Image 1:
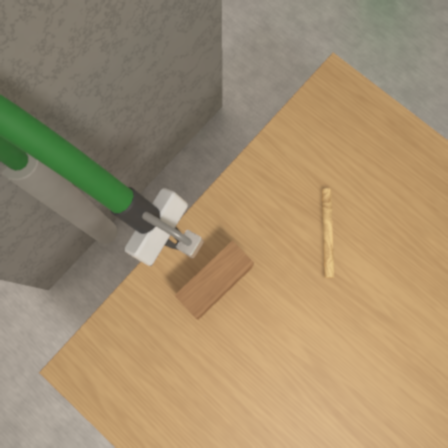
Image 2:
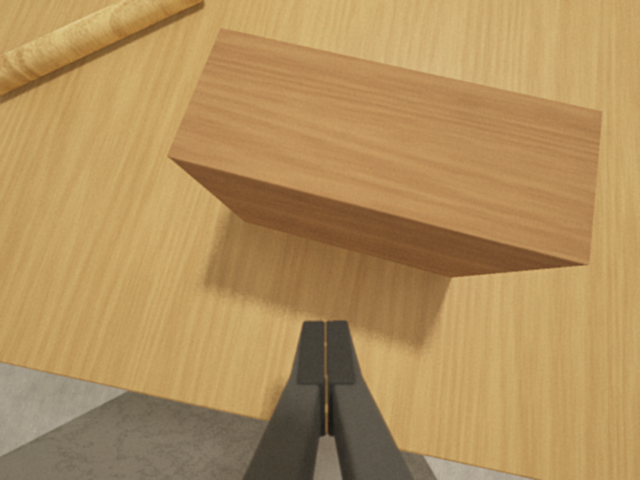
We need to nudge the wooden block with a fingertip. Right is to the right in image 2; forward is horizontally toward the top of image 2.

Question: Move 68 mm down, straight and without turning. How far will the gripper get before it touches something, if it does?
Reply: All the way

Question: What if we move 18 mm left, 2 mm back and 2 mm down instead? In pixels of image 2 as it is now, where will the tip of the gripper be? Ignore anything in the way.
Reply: (275, 349)

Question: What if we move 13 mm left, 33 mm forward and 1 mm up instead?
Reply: (292, 253)

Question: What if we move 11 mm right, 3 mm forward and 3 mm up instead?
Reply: (357, 337)

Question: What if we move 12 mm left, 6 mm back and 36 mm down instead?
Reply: (301, 343)
